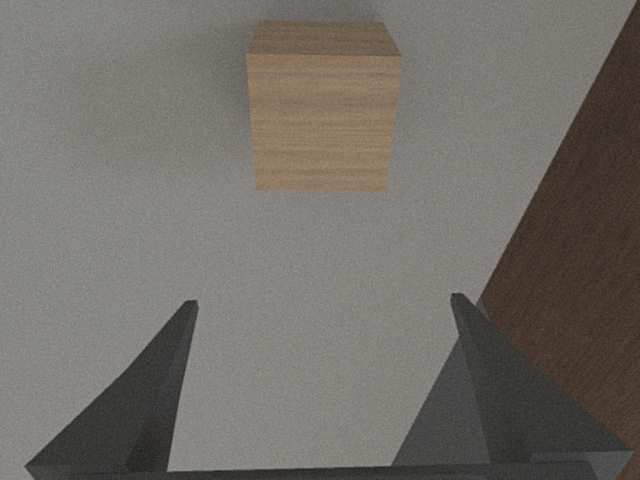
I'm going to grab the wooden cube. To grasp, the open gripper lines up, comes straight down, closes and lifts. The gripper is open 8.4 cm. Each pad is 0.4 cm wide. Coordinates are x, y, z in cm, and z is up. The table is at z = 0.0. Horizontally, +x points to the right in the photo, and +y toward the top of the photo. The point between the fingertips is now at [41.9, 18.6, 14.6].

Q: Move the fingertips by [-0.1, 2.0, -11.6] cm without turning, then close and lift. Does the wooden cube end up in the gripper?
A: Yes.

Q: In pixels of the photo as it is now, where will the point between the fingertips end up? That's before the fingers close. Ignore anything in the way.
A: [317, 112]

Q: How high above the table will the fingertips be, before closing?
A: 3.0 cm
